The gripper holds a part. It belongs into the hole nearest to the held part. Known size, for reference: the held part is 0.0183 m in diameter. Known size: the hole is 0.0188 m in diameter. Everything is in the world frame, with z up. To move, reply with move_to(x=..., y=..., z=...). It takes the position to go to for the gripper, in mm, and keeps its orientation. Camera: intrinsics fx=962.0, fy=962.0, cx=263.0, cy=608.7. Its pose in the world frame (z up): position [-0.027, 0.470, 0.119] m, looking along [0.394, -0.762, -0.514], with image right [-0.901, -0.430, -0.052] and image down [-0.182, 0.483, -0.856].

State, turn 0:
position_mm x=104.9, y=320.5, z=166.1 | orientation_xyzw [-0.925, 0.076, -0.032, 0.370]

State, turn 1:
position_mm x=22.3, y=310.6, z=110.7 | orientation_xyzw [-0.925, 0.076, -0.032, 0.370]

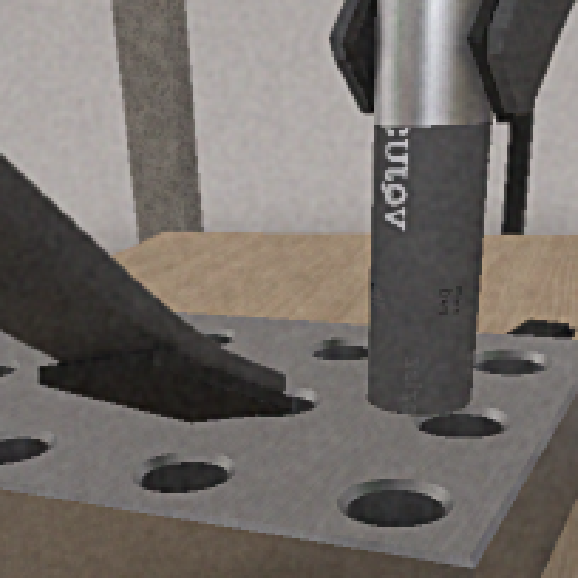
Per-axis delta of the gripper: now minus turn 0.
x=-82.6, y=-9.9, z=-55.4
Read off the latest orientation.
[-0.925, 0.076, -0.032, 0.370]
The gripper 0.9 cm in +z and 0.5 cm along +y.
move_to(x=22.3, y=315.6, z=119.7)
